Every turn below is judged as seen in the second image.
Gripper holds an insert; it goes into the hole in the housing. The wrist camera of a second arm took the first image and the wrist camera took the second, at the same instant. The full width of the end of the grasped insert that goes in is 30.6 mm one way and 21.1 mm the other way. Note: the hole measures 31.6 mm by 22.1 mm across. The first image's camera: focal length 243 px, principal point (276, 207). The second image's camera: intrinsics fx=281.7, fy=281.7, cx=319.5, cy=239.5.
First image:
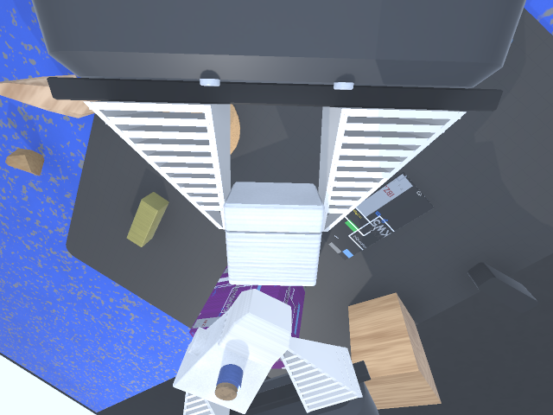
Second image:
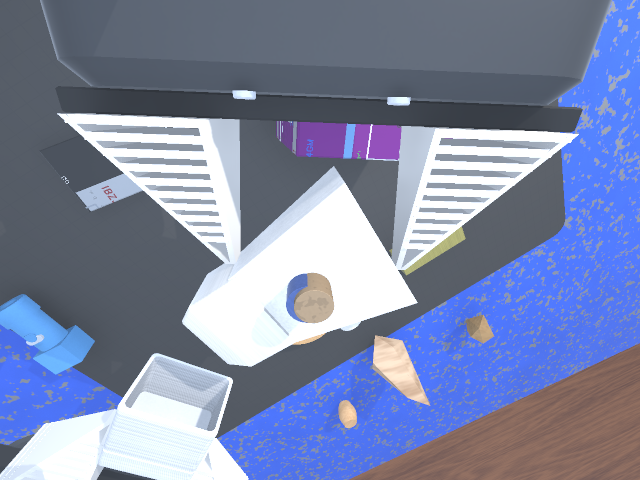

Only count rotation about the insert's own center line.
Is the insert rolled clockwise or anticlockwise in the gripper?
anticlockwise
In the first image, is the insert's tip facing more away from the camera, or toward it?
toward
